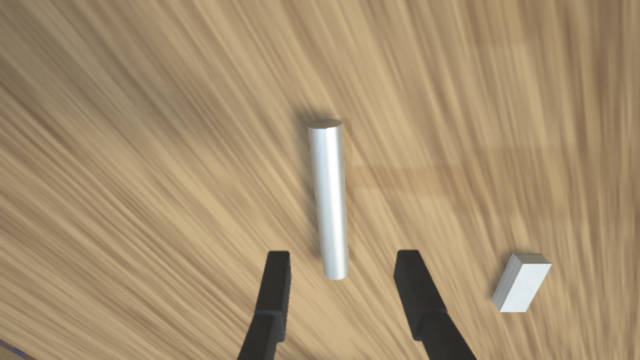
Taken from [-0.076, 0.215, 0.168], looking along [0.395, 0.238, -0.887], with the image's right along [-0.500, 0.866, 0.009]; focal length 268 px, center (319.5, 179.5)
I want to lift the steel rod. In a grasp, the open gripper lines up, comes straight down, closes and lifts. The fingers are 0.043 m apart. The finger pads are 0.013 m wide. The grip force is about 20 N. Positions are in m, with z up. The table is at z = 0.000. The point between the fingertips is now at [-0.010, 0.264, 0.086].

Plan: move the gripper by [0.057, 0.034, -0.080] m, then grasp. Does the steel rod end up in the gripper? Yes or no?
Yes

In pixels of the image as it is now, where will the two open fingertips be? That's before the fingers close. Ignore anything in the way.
[304, 252] and [358, 252]

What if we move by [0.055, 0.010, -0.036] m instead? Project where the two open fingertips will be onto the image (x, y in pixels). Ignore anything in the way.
[269, 284] and [338, 284]

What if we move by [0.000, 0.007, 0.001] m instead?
[305, 272] and [408, 271]
